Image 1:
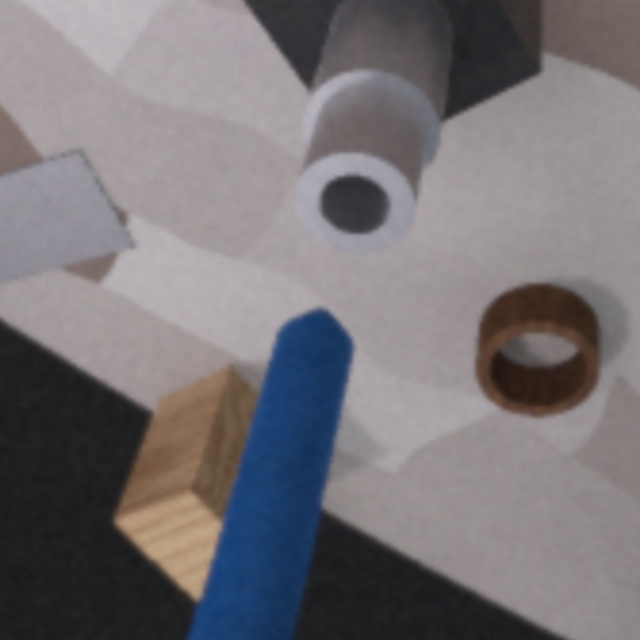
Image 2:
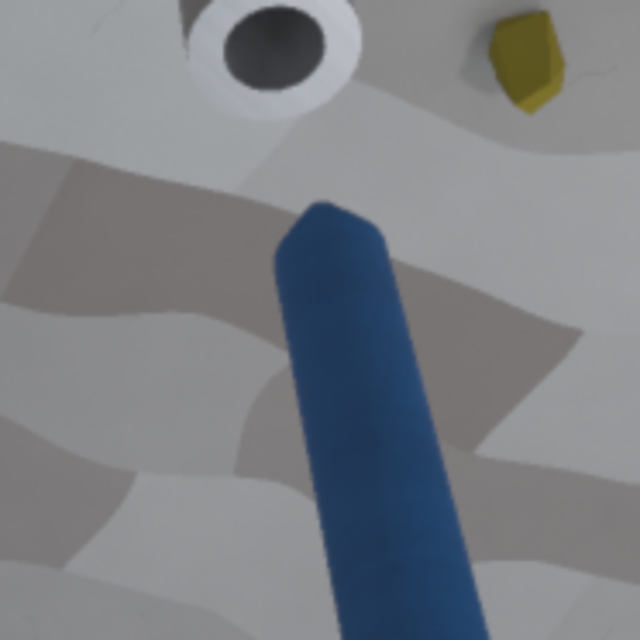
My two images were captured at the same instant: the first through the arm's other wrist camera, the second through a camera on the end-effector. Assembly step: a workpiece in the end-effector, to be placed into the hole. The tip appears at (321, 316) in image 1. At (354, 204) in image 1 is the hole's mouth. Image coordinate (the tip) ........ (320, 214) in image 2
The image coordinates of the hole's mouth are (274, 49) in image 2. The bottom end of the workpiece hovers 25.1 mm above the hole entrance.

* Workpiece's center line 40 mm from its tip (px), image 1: (261, 556)
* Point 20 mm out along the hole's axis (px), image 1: (334, 292)
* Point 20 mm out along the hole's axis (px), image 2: (302, 178)
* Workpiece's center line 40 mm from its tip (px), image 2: (404, 591)
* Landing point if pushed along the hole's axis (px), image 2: (283, 47)
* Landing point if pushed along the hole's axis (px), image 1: (348, 204)
